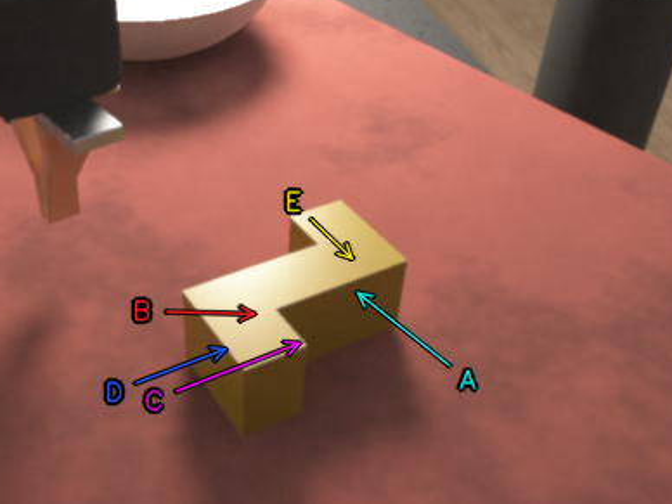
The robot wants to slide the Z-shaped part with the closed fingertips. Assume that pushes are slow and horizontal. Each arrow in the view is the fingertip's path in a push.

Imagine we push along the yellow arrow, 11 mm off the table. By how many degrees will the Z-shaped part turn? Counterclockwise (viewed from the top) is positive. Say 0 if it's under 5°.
-19
